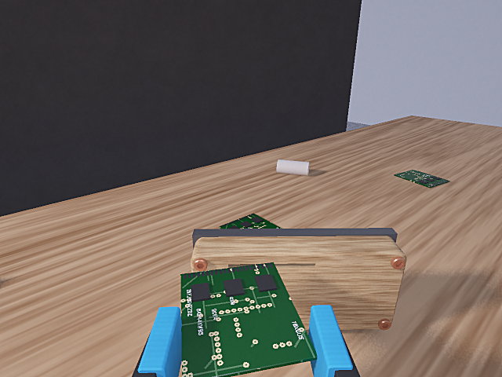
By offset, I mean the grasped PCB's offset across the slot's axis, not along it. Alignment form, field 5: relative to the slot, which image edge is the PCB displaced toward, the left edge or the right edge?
Left edge
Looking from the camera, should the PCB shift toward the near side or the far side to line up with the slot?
Far side
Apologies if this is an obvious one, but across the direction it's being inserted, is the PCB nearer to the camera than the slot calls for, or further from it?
nearer
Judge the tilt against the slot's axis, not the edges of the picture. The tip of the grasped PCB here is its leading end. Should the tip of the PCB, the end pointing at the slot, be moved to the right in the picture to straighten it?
Yes
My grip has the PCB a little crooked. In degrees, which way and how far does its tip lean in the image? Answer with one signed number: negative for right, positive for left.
11°
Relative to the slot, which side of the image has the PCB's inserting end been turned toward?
Left
